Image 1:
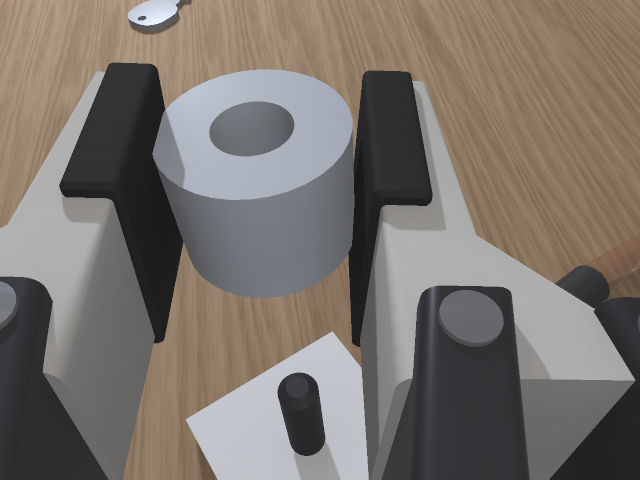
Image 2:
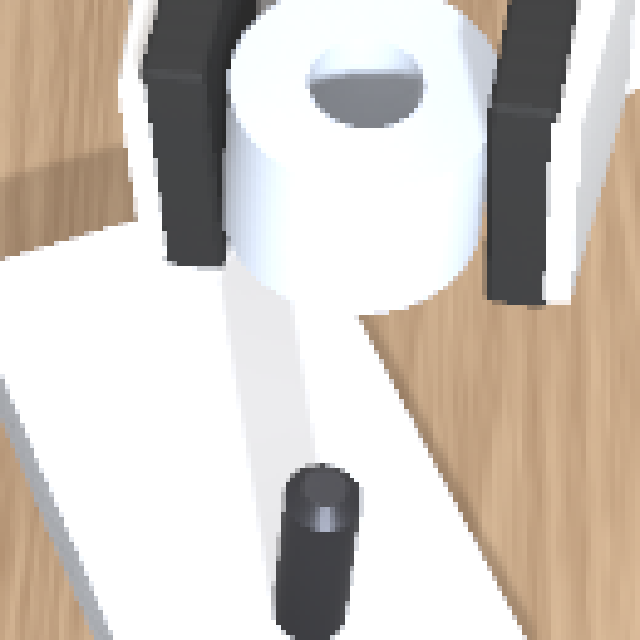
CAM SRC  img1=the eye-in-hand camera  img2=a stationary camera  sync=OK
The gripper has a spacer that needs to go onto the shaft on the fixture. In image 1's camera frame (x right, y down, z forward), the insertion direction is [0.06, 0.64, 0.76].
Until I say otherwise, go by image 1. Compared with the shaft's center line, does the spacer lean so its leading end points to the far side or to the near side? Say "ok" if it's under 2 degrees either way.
ok
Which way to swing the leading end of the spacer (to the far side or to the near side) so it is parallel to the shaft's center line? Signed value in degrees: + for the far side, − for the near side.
0
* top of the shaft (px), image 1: [297, 387]
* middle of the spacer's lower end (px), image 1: [271, 230]
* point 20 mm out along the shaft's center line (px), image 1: [285, 330]
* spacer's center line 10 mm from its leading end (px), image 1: [260, 174]
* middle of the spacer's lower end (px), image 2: [351, 211]
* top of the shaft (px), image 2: [324, 487]
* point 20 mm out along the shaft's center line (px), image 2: [338, 372]
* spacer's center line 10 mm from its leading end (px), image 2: [360, 138]
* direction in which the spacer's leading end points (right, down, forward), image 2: [0.03, 0.56, 0.83]
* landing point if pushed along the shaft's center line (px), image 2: [318, 488]
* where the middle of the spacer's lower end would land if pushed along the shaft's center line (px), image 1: [300, 385]
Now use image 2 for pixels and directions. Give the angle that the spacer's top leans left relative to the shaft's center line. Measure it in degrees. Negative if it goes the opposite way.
0
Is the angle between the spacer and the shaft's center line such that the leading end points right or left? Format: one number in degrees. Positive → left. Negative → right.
0
